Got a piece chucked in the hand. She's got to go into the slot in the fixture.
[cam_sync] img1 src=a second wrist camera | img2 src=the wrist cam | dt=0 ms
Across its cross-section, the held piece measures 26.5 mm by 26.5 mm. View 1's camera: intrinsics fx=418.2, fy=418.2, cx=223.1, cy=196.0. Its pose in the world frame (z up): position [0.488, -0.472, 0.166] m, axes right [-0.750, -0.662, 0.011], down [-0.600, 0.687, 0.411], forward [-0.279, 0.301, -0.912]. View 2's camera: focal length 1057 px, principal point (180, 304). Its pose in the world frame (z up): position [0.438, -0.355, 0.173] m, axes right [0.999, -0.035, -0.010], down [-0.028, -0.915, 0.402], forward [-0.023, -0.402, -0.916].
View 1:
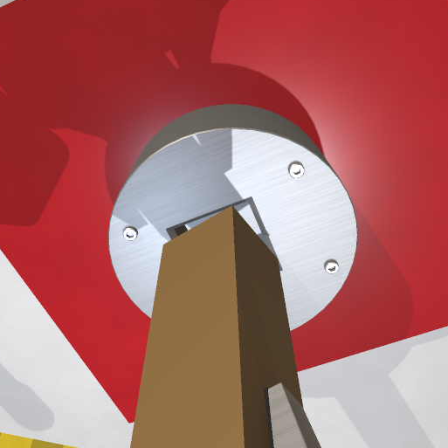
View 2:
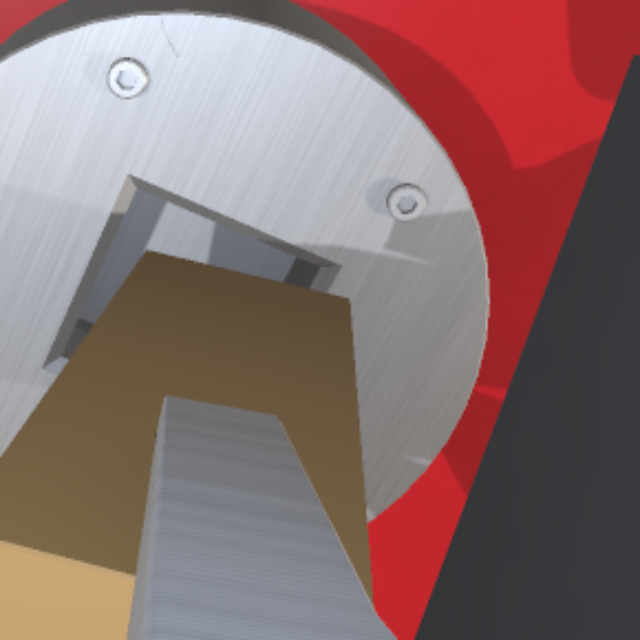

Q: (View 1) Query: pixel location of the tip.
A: (221, 251)
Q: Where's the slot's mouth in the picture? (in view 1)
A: (225, 250)
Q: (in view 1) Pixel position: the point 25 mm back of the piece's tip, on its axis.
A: (222, 313)
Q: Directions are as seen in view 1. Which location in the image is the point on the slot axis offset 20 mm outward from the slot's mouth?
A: (226, 284)
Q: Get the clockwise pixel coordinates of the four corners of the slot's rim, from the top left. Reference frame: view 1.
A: (173, 231), (248, 203), (275, 267), (205, 292)
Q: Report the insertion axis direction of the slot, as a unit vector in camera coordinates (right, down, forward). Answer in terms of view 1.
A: [-0.01, -0.41, 0.91]
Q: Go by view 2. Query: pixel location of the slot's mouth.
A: (188, 318)
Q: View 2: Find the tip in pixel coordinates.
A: (224, 368)
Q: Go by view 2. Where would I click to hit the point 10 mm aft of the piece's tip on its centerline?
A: (217, 396)
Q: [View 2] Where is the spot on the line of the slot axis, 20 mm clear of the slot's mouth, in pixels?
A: (187, 387)
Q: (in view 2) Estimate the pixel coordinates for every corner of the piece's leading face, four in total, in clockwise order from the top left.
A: (147, 249), (349, 298), (299, 482), (108, 434)
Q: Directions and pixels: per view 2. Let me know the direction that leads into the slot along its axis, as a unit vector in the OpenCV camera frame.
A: [0.01, -0.40, 0.92]
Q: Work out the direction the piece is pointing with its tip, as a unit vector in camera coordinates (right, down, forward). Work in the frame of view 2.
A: [0.13, -0.28, 0.95]
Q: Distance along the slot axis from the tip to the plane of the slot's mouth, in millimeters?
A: 10 mm
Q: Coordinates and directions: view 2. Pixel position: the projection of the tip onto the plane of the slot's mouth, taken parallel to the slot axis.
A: (222, 337)
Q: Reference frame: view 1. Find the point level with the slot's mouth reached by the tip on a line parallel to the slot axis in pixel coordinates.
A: (221, 236)
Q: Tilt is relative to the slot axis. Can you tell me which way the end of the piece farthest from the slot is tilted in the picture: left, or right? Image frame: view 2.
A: Left
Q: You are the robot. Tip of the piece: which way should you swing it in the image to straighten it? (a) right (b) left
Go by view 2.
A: b
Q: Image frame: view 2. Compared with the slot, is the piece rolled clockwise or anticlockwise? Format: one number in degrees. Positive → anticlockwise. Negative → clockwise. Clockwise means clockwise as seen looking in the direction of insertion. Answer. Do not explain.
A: 12.5
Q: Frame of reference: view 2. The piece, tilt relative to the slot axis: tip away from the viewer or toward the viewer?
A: away
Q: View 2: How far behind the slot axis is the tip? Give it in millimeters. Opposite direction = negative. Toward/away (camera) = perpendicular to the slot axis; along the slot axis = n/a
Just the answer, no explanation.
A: 3
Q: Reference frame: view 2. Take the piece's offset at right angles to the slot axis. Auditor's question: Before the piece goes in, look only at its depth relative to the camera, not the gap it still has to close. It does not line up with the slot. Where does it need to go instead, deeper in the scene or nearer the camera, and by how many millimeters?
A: Nearer the camera, 3 mm
